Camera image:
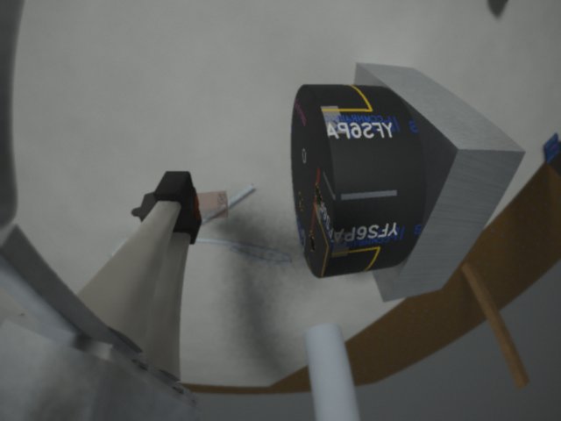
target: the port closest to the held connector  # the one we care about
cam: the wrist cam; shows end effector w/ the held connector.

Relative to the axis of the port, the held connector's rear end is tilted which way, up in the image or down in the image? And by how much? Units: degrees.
0°

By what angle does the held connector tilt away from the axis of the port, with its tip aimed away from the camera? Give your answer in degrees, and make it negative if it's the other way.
0
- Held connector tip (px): (226, 203)
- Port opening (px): (318, 195)
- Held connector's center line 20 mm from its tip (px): (185, 207)
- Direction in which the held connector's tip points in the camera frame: [0.99, -0.09, 0.09]
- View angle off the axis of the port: 77°
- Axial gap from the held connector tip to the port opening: 44 mm
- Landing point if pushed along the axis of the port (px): (318, 195)
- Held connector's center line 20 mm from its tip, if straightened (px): (185, 207)
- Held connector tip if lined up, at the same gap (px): (226, 203)
